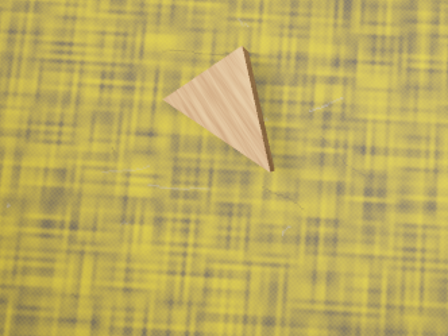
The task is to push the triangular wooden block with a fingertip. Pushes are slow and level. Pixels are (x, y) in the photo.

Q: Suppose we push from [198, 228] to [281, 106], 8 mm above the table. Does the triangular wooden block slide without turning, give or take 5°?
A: No
